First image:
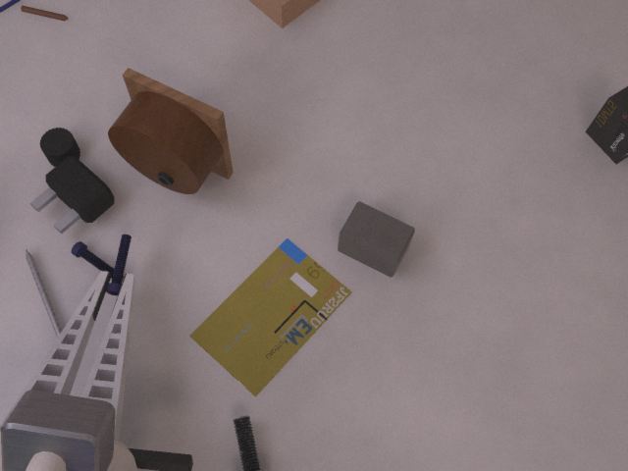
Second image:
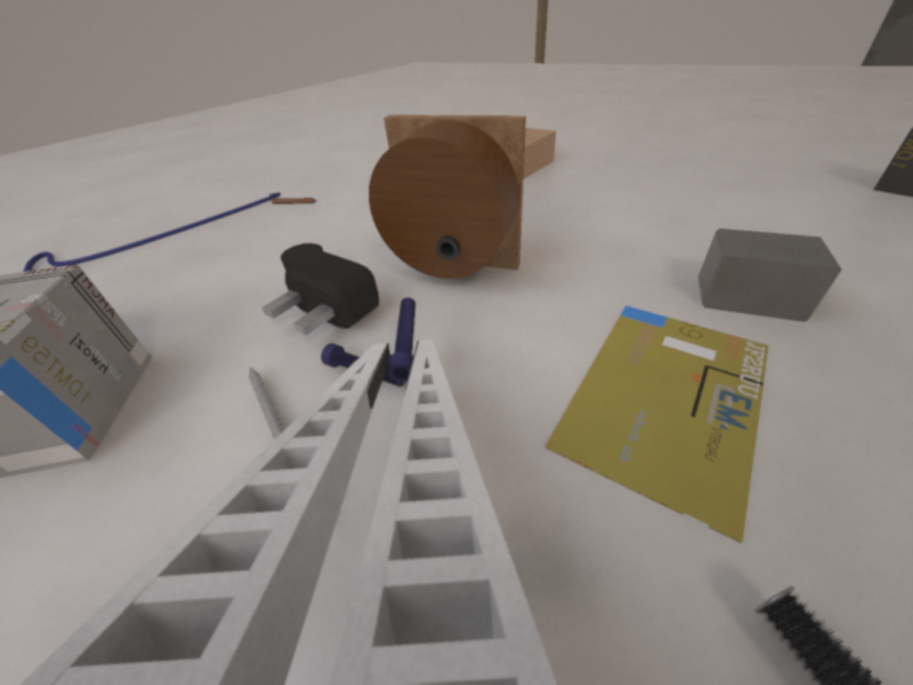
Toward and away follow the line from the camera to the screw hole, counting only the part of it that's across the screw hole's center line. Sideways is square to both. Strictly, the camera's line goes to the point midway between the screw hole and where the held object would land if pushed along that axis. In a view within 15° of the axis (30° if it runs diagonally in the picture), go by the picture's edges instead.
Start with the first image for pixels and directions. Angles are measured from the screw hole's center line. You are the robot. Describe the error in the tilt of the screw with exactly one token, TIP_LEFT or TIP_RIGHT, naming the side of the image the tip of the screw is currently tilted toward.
TIP_LEFT
